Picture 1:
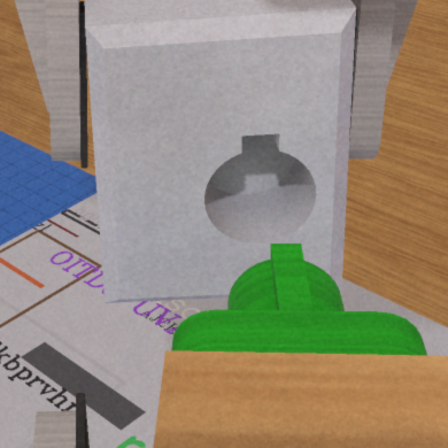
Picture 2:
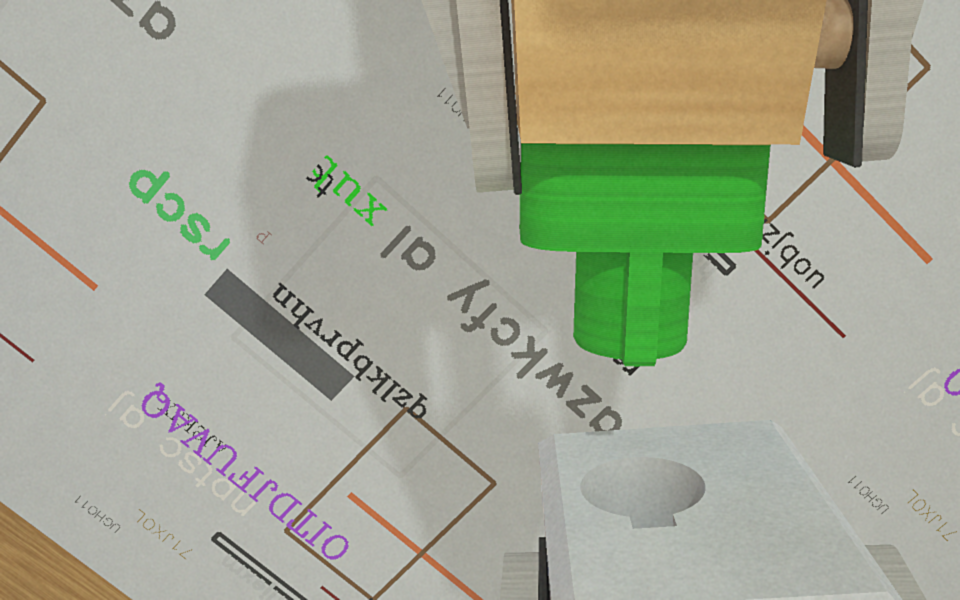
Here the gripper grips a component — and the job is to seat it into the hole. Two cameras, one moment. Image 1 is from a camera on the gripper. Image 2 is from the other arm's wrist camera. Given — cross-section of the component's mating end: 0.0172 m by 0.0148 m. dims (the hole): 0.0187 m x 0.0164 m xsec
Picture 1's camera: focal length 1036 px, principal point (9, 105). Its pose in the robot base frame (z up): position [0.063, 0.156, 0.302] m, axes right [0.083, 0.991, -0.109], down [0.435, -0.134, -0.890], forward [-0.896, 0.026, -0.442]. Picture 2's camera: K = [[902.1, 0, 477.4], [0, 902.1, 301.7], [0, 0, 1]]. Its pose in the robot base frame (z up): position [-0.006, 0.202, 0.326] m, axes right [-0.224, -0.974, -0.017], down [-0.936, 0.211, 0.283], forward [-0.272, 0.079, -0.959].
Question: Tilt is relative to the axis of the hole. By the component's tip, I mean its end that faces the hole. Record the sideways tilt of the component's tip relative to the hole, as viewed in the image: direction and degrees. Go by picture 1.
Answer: Right, 5°
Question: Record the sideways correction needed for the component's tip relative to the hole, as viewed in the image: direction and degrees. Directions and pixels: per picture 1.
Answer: Left, 5°
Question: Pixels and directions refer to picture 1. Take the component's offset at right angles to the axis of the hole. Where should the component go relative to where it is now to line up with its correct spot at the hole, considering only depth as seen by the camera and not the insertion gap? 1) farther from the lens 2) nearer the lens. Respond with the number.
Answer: 2
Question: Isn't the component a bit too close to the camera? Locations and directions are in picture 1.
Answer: No
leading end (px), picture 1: (283, 300)
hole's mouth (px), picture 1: (259, 197)
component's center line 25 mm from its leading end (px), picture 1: (303, 438)
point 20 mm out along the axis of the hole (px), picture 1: (284, 277)
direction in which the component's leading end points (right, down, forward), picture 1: [0.14, -0.47, 0.87]
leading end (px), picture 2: (629, 342)
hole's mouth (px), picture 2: (642, 485)
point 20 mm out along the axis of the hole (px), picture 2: (636, 343)
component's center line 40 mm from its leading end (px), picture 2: (645, 25)
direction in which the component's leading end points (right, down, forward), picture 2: [0.00, 0.96, 0.27]
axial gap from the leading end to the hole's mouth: 18.4 mm
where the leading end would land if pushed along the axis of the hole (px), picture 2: (634, 467)
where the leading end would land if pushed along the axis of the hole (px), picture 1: (262, 225)
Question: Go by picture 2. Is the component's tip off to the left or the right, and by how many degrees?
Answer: The left, 5°
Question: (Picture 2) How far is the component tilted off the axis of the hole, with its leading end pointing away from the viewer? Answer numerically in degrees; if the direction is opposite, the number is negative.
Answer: -2
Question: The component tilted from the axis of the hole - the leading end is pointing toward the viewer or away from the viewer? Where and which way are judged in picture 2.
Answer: toward
